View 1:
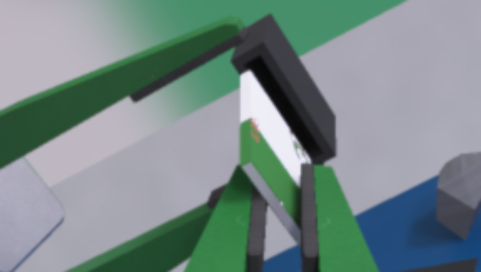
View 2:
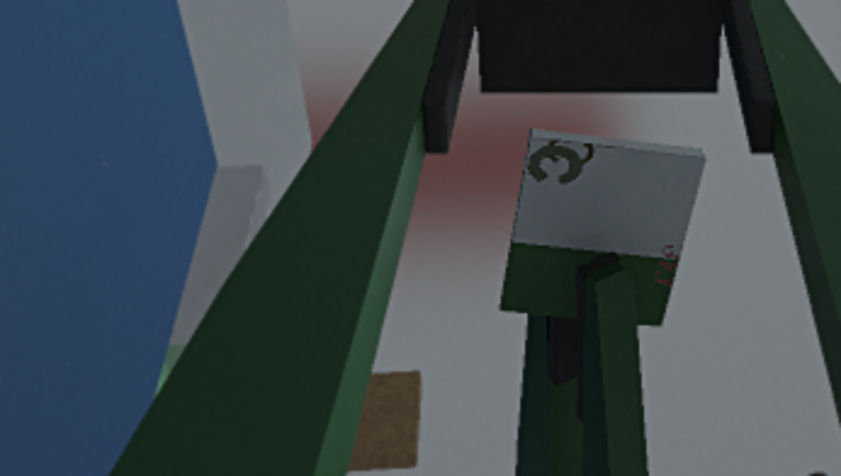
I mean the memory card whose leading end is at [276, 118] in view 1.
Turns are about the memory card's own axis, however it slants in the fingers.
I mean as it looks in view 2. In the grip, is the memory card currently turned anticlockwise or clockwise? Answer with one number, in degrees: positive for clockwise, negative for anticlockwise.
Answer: 31
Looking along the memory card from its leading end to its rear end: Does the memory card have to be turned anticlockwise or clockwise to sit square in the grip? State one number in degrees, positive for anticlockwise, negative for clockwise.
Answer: 31
